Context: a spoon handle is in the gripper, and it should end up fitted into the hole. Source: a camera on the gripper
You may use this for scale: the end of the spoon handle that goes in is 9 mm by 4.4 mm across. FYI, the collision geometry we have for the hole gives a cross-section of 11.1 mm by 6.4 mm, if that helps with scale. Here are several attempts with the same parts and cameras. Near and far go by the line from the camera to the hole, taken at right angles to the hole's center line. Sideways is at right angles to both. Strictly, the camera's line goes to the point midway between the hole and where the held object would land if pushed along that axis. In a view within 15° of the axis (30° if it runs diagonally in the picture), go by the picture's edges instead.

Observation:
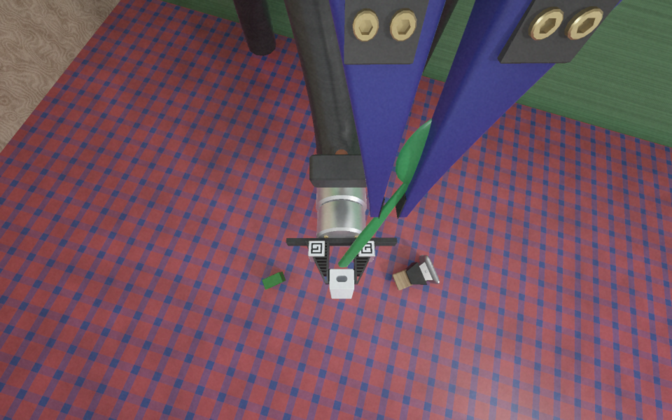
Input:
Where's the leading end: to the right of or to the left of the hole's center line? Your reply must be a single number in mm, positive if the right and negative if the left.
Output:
-0.2
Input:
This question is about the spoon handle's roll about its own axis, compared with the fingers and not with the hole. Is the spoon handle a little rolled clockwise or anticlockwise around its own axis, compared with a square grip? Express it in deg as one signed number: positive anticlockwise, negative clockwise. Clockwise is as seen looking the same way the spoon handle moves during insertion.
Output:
+0.8
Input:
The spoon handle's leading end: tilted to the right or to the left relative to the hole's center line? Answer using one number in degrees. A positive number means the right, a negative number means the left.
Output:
-16.7
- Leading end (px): (341, 265)
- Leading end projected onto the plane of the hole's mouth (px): (341, 273)

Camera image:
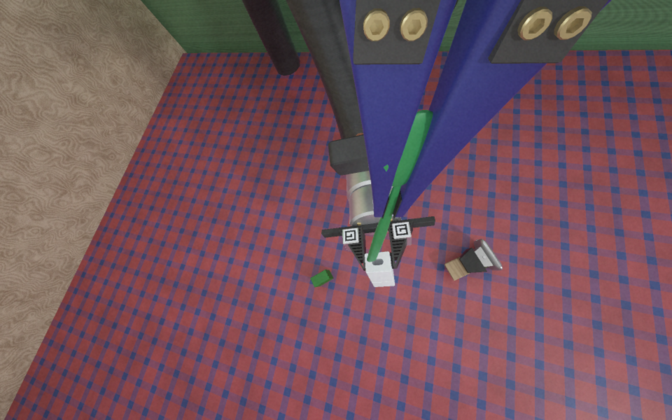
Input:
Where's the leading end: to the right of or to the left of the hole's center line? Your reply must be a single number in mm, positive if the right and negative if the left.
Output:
-5.2
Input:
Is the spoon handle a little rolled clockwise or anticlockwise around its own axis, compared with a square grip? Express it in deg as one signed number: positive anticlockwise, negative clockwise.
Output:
+14.3
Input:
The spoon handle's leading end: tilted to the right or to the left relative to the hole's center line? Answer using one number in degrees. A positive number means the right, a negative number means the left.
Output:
-13.9
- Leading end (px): (371, 260)
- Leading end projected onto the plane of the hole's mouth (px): (372, 263)

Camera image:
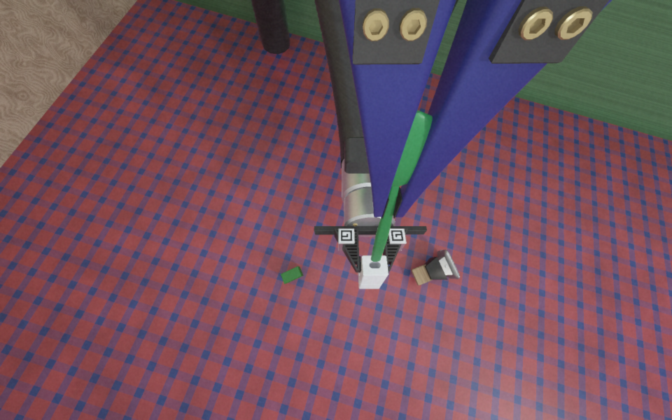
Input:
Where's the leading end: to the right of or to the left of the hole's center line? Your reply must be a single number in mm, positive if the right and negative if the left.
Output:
-1.3
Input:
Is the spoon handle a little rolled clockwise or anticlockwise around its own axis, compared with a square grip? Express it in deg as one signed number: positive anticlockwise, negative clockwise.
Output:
0.0
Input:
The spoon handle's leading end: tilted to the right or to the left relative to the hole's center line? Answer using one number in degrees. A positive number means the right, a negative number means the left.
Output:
+2.3
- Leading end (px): (375, 260)
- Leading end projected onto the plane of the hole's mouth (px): (373, 263)

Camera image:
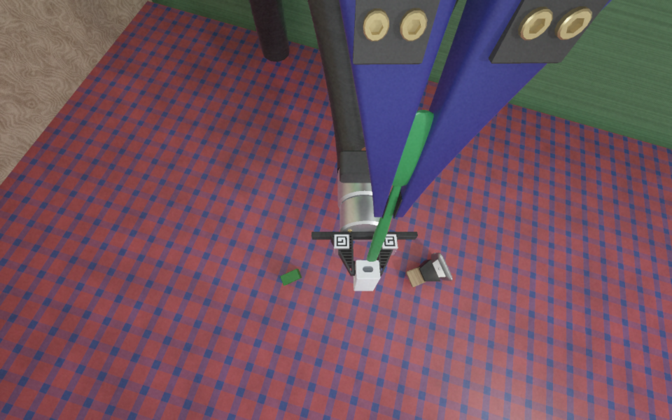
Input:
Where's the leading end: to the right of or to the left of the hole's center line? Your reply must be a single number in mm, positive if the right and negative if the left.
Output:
0.0
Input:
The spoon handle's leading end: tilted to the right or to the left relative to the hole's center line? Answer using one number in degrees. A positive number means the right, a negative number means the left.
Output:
0.0
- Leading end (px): (371, 260)
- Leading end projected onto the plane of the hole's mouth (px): (367, 269)

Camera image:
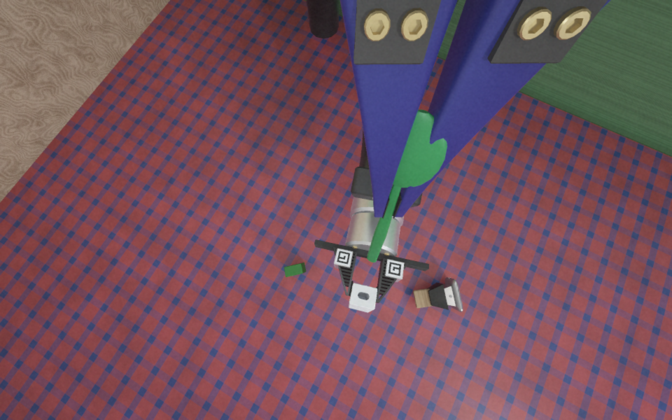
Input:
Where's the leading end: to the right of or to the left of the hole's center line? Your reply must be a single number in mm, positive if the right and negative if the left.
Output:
+6.7
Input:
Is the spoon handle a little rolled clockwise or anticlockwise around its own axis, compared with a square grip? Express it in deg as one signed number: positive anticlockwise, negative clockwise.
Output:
-26.3
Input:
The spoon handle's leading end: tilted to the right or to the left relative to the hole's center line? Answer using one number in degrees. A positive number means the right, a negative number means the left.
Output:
-0.9
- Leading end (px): (371, 260)
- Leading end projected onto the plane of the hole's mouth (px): (368, 265)

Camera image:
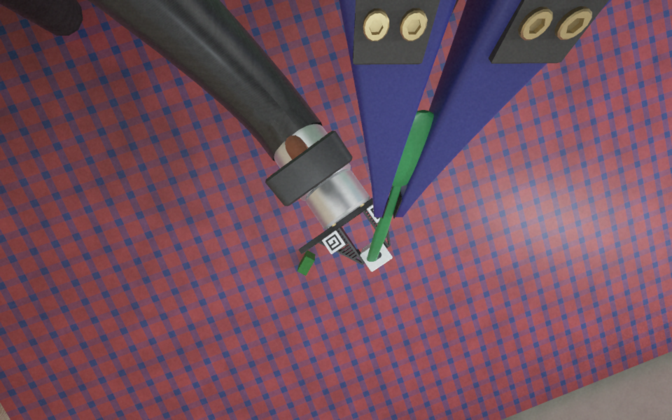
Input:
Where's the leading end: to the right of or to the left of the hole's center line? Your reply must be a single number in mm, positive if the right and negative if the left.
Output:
-4.7
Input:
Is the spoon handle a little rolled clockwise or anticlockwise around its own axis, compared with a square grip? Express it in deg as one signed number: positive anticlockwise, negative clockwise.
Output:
0.0
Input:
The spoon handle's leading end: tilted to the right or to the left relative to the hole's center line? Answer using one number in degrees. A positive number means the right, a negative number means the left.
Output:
-6.7
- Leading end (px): (371, 260)
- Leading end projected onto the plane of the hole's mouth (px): (371, 260)

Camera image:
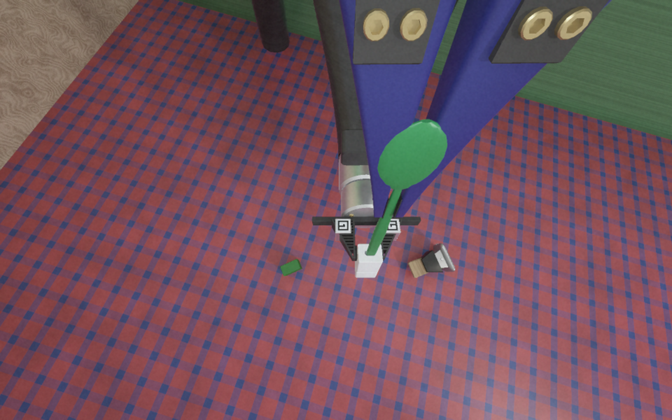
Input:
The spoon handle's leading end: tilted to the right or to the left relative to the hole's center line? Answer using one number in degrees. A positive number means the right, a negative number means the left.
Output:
-1.5
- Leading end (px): (370, 254)
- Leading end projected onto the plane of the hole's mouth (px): (368, 258)

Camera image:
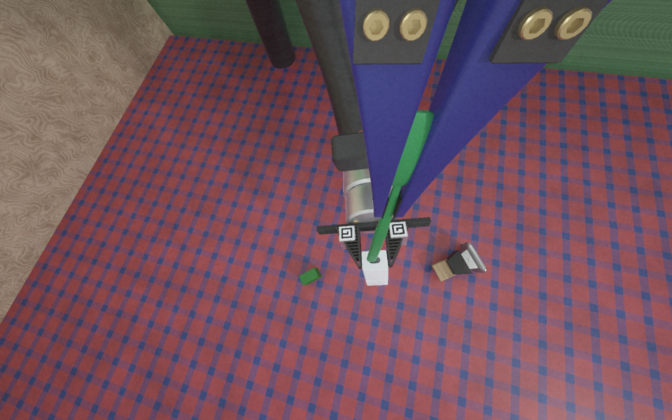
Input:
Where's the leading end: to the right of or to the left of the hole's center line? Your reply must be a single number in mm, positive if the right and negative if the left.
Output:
-3.2
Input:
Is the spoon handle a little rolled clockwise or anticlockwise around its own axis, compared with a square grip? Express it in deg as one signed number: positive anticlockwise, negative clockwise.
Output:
+3.3
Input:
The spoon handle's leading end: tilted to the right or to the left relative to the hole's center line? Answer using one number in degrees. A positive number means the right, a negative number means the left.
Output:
-9.7
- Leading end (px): (371, 260)
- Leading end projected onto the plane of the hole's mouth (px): (371, 262)
